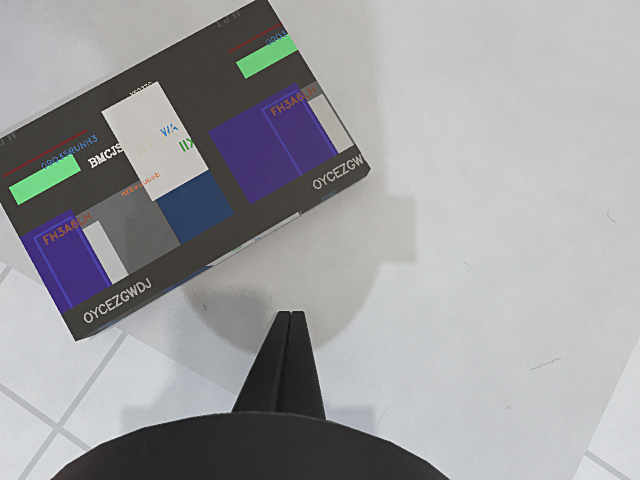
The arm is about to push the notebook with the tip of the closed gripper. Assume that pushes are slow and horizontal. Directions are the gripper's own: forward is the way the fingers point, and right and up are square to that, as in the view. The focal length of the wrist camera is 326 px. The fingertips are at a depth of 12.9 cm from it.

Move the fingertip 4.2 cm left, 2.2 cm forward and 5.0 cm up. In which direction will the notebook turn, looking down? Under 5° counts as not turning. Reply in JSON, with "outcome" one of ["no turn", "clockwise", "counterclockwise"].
{"outcome": "no turn"}

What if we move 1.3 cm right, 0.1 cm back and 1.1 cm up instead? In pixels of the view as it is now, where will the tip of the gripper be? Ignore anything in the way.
(323, 296)

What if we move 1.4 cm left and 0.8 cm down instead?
(256, 336)
